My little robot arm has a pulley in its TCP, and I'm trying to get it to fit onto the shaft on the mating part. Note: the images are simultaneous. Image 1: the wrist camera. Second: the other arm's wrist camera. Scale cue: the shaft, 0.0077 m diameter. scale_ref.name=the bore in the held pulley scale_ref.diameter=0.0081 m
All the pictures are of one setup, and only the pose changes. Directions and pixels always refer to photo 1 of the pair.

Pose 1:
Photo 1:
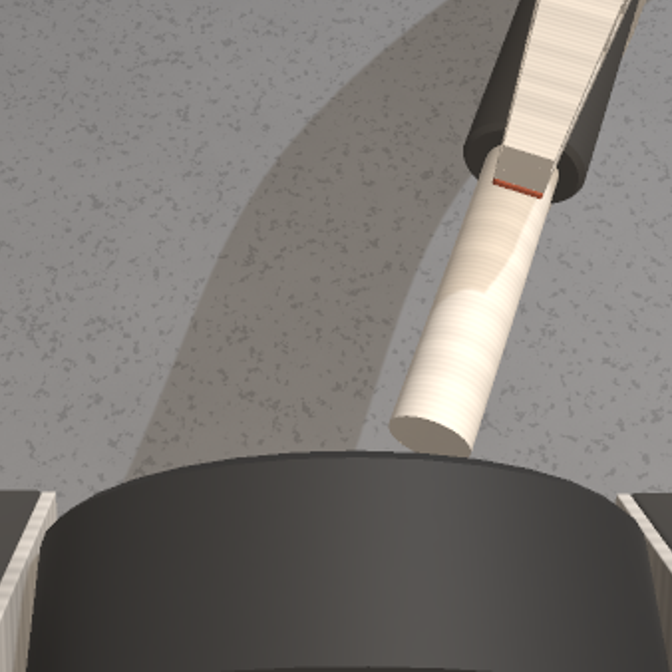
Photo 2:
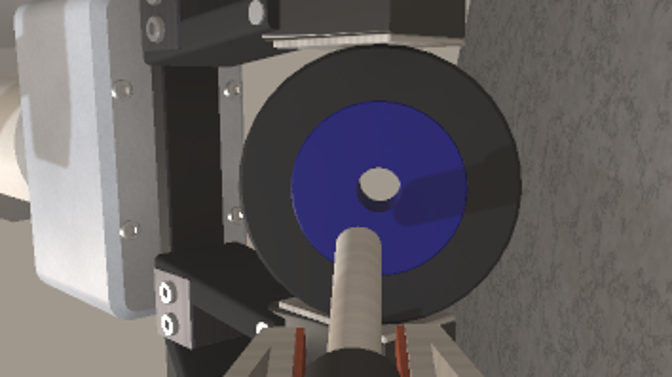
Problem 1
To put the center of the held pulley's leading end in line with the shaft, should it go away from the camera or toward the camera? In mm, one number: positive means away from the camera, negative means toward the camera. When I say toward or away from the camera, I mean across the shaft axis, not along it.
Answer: -3.5

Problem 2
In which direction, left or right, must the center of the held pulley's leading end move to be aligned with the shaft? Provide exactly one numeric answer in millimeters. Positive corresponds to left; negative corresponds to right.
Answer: -4.0
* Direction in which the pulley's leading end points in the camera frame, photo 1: [0.01, -0.83, 0.55]
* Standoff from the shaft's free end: 11.7 mm

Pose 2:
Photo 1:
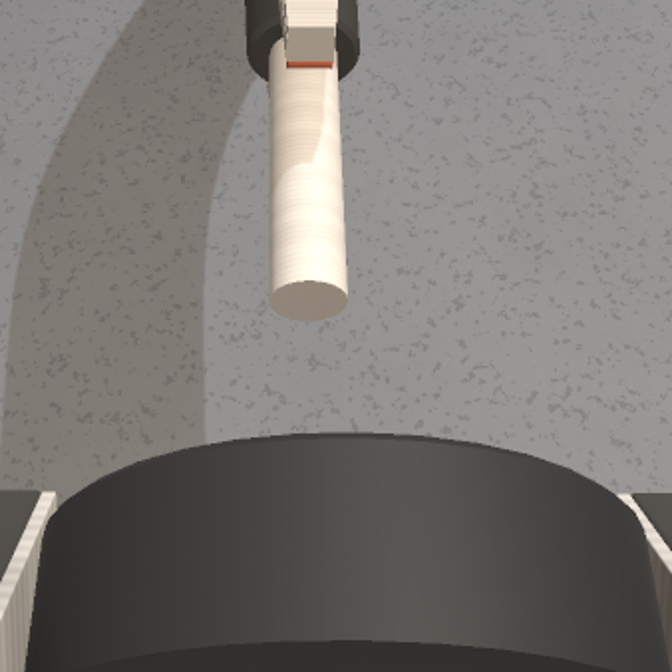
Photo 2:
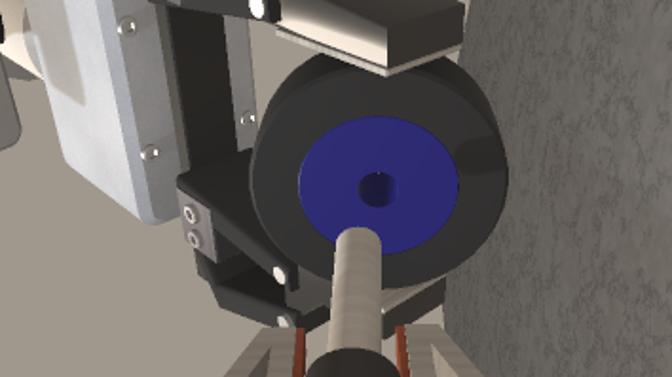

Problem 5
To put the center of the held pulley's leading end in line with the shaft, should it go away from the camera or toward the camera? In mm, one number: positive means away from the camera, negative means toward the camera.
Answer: -3.5

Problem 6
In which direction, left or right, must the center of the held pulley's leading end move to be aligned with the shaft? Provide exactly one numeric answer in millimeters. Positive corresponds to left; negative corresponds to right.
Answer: 2.2
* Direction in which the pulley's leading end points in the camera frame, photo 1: [0.02, -0.81, 0.59]
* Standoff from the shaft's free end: 23.3 mm

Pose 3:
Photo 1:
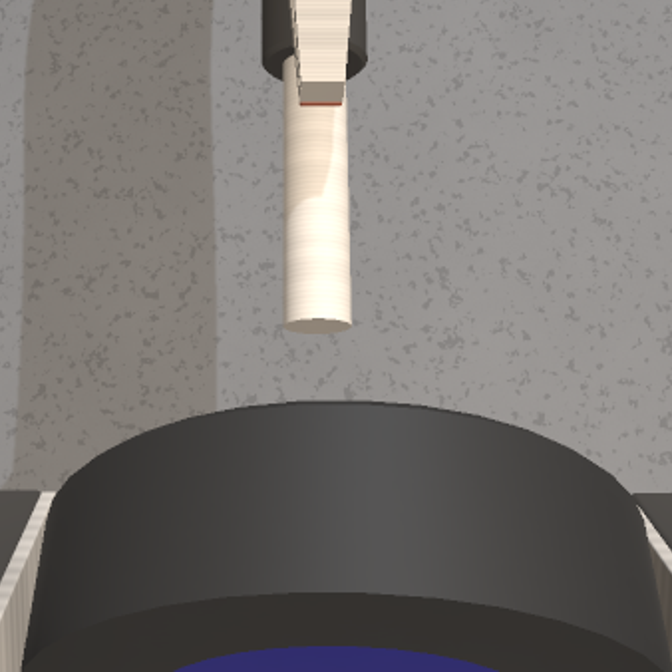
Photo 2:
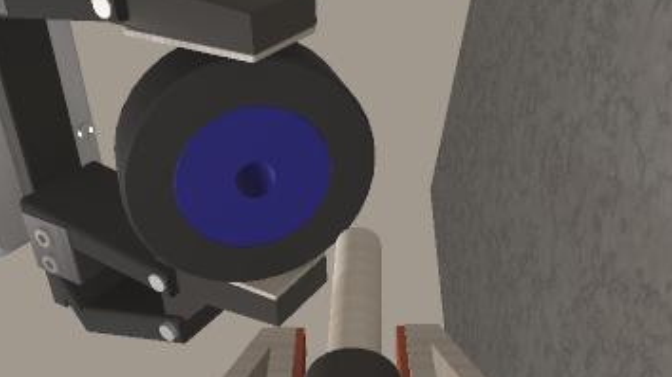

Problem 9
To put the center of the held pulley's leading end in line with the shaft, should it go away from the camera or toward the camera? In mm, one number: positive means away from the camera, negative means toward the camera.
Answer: 20.9

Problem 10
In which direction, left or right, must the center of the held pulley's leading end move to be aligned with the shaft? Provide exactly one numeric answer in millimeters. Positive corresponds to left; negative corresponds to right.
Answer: 2.0
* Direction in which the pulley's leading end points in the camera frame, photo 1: [0.04, -0.76, 0.65]
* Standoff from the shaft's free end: 24.4 mm

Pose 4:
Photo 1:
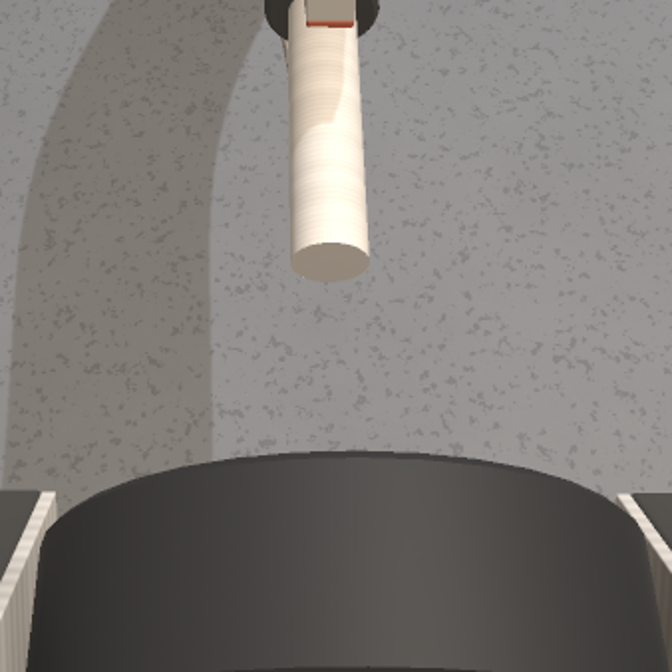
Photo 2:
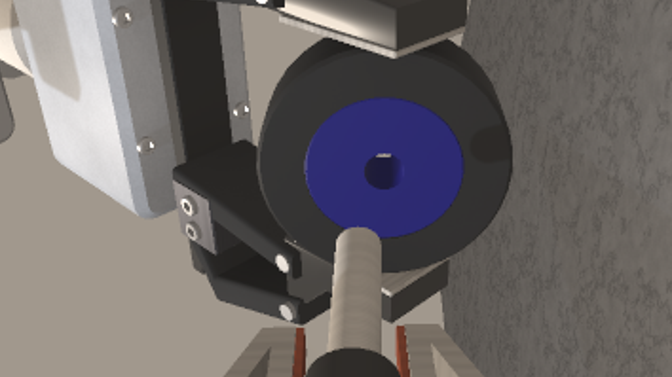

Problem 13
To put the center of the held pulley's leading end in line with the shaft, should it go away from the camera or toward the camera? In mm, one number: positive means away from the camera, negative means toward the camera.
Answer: -4.5
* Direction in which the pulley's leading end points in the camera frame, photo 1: [0.01, -0.83, 0.55]
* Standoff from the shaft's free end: 26.8 mm

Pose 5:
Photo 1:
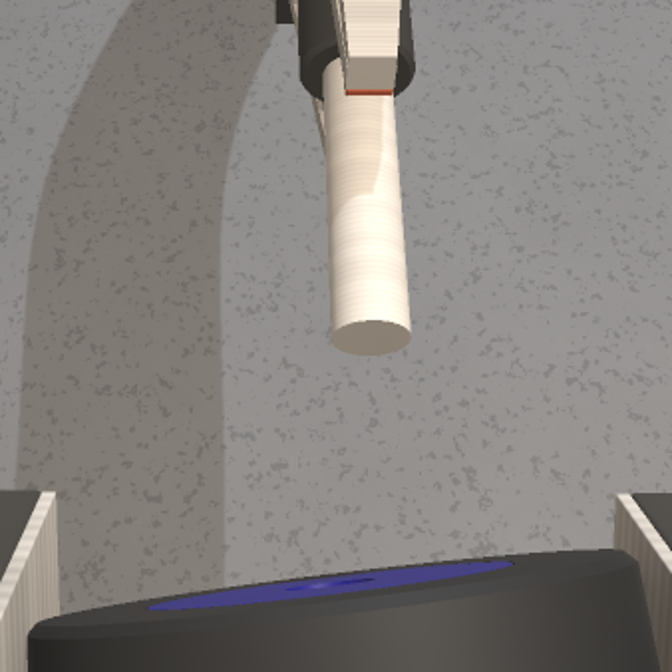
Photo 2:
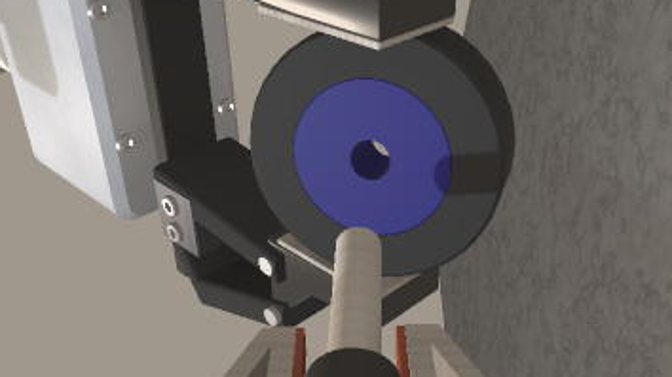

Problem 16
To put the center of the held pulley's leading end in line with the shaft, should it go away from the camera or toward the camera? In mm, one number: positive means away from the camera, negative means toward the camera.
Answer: -1.4

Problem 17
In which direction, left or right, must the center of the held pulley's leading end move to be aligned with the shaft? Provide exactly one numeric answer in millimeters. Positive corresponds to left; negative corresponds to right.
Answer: -4.7
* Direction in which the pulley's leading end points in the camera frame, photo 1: [-0.12, -0.95, 0.29]
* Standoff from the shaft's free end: 22.6 mm
